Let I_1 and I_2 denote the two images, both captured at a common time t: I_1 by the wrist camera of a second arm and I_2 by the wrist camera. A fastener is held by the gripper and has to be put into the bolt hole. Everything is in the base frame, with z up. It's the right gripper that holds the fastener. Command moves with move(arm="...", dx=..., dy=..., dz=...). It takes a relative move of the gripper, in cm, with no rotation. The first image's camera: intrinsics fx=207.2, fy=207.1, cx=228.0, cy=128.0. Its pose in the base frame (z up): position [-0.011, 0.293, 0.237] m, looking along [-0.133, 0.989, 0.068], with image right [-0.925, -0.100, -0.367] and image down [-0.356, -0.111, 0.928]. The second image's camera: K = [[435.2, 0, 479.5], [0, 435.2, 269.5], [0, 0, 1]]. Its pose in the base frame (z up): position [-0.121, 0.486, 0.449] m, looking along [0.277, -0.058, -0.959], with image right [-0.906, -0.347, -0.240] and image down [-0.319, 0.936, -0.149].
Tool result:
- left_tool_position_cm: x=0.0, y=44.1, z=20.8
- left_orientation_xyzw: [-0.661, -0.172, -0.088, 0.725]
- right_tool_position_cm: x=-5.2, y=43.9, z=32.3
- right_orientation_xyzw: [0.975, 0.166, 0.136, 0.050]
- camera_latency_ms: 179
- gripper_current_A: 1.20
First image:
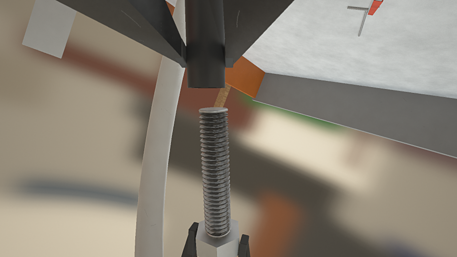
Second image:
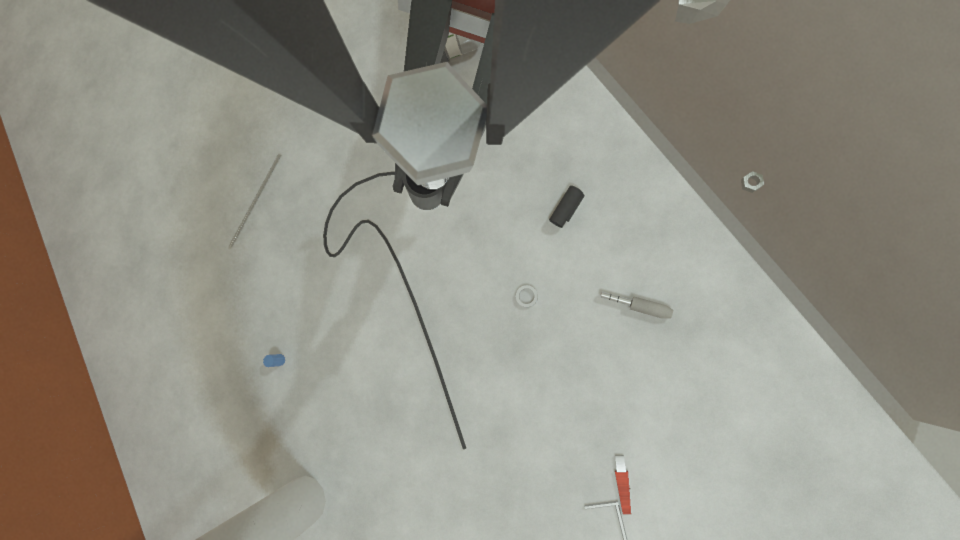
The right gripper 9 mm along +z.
move(arm="right", dx=0.0, dy=0.0, dz=0.9)
